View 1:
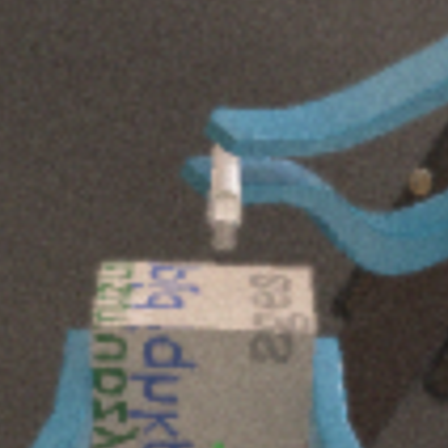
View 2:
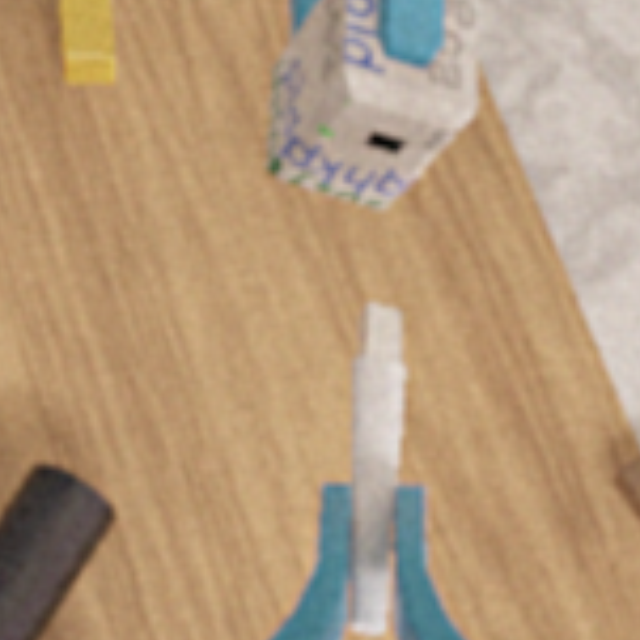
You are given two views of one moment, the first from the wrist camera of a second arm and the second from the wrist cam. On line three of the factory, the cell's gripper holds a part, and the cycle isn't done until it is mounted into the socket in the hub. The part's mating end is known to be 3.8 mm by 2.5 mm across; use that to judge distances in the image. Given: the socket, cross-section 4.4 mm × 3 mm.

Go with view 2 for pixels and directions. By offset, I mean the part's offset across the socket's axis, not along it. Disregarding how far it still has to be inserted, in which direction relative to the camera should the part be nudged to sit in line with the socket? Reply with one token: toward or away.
toward
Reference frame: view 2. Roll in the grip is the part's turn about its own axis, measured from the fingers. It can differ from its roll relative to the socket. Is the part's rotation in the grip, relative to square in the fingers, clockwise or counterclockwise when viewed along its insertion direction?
Clockwise
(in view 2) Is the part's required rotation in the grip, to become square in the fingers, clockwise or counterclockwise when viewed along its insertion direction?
Counterclockwise
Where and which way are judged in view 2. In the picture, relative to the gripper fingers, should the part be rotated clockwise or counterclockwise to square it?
It should be rotated counterclockwise.
